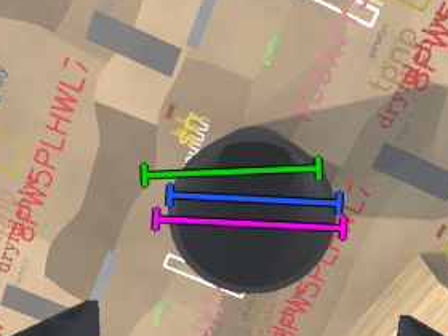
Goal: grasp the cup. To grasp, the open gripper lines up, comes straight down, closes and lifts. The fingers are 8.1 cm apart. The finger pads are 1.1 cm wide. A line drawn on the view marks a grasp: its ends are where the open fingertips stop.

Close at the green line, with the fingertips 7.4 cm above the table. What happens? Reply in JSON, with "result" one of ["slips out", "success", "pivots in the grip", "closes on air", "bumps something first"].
{"result": "bumps something first"}
